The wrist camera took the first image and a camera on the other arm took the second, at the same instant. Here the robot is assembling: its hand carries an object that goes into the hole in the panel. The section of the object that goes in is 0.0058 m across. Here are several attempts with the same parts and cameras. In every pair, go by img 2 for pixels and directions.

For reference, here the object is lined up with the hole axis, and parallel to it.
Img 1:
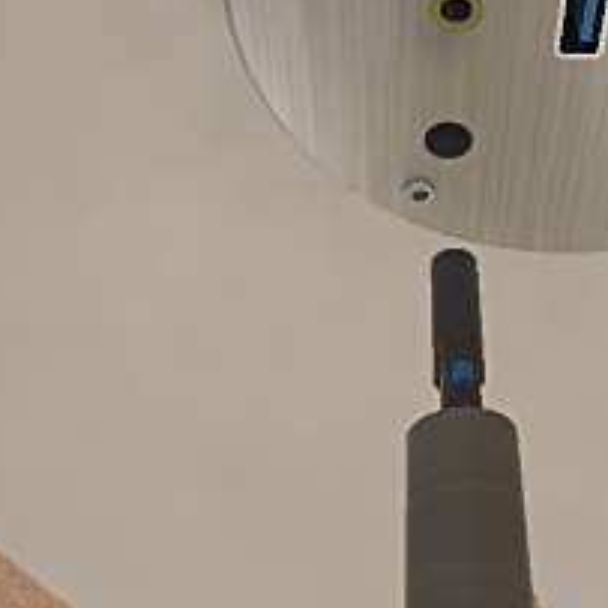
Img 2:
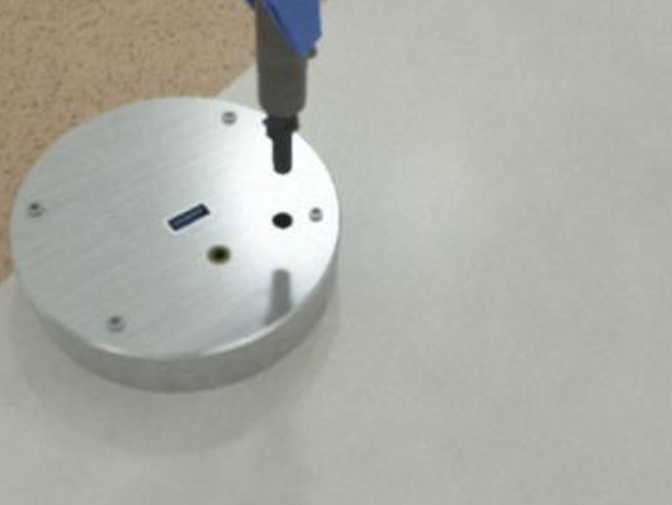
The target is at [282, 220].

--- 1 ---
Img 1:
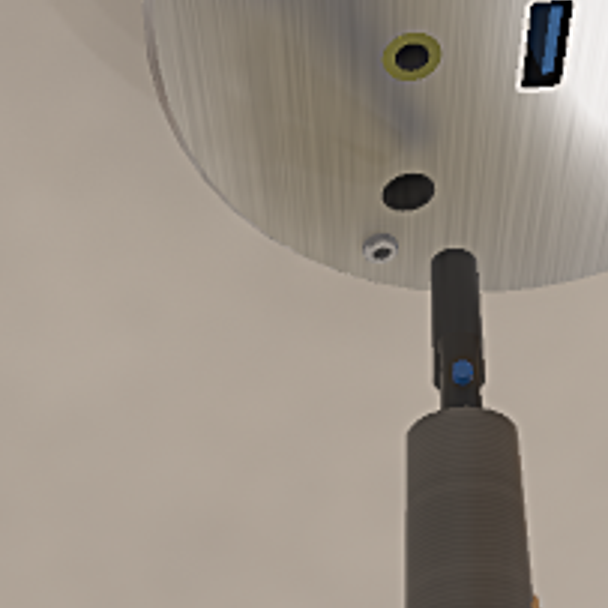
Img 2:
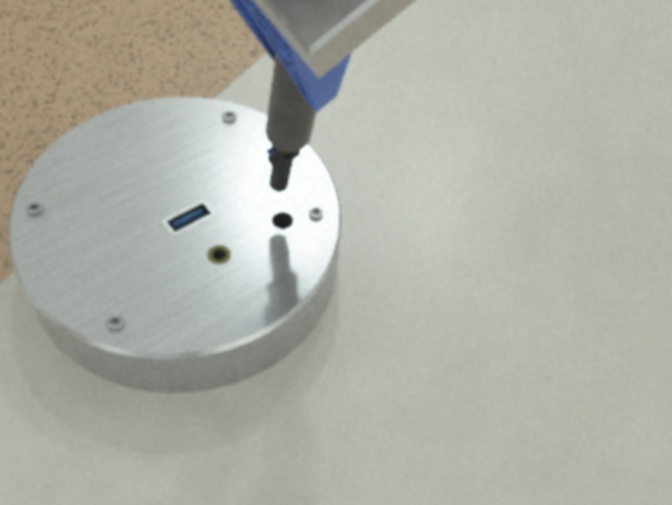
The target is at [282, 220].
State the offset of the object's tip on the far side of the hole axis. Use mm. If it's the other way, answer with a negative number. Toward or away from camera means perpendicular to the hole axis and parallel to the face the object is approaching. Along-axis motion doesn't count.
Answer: +3.4
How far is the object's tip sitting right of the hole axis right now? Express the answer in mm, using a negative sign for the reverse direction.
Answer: -1.1
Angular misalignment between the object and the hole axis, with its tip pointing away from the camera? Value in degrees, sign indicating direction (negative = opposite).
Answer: +9
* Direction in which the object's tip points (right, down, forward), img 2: [-0.17, 0.36, 0.92]
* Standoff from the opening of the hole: 12.0 mm

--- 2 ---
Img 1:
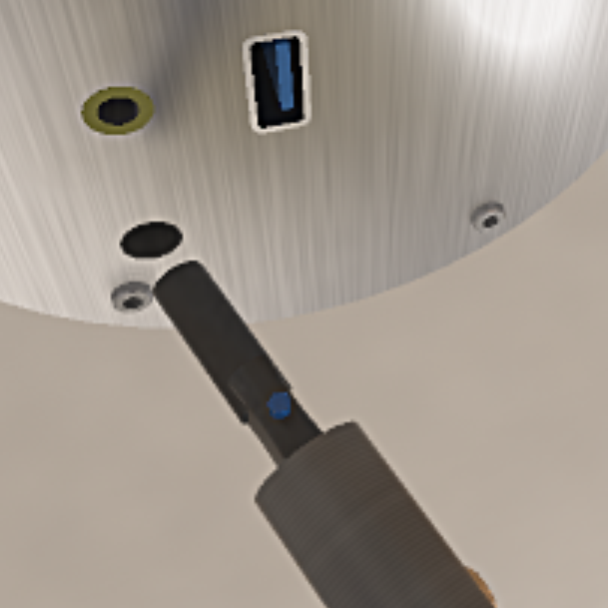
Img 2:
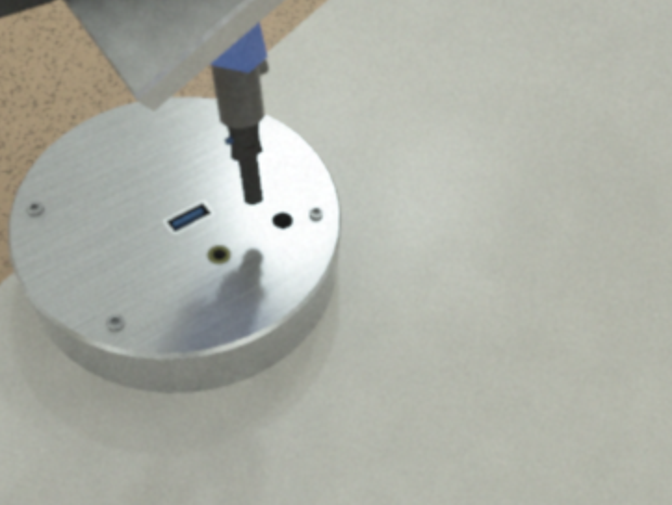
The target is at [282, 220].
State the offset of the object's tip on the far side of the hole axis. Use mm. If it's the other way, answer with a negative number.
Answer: -2.5
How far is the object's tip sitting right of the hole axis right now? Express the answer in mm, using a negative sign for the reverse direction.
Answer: -8.0
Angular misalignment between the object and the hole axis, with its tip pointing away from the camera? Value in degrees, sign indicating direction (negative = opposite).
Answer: -21
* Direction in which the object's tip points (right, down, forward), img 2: [0.05, 0.77, 0.64]
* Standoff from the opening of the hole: 12.0 mm
